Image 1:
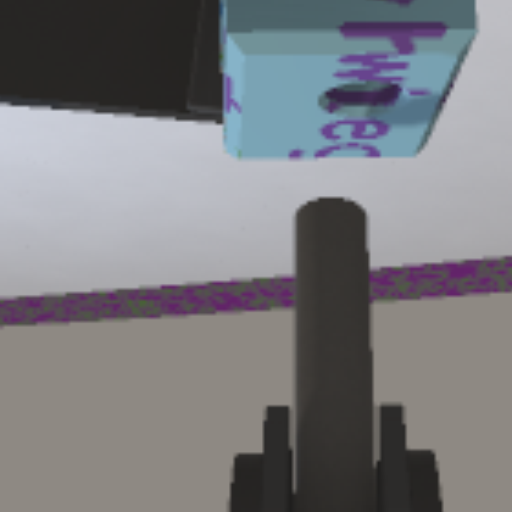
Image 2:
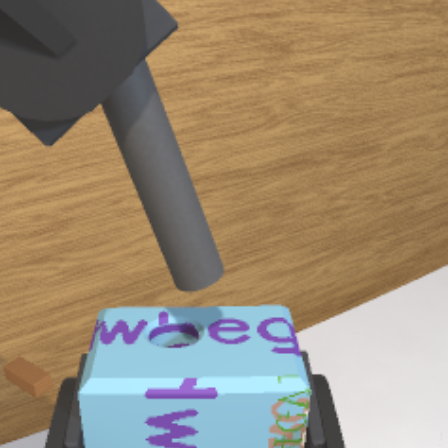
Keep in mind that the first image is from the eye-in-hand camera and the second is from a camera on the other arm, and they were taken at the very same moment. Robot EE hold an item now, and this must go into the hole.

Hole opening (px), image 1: (364, 99)
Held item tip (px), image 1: (330, 218)
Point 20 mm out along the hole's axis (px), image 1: (375, 276)
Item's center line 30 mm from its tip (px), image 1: (335, 470)
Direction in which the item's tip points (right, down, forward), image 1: [0.03, -0.80, 0.59]
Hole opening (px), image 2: (173, 331)
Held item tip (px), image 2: (199, 276)
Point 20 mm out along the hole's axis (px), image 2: (170, 220)
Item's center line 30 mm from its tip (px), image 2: (128, 96)
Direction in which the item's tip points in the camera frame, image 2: [0.35, 0.85, 0.39]
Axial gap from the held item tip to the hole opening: 12.2 mm
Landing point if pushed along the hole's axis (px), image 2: (200, 343)
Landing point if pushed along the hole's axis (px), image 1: (325, 114)
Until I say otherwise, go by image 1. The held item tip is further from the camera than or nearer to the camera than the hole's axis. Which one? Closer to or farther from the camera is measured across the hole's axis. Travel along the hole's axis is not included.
Further
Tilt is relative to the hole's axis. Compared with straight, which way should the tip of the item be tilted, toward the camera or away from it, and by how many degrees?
Toward the camera, 18°
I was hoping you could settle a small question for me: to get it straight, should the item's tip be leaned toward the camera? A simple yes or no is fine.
Yes
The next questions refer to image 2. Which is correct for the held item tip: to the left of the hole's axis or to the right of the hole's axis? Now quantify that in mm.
Right, 4.3 mm
